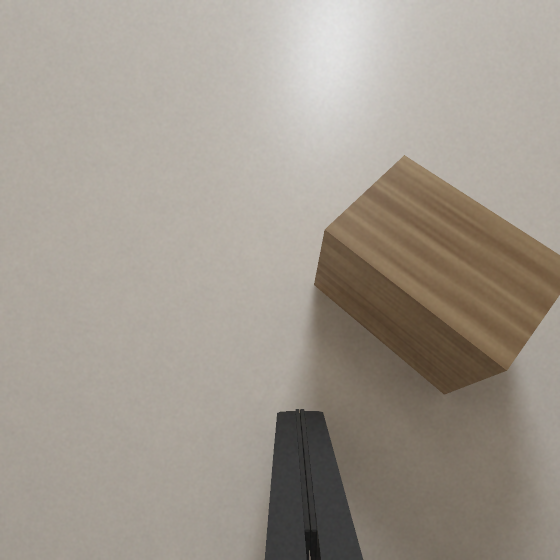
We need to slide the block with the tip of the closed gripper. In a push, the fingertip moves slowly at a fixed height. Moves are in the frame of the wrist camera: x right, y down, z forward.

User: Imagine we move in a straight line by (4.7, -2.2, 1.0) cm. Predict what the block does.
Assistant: It slides, and turns counterclockwise by about 25° (seen from above).
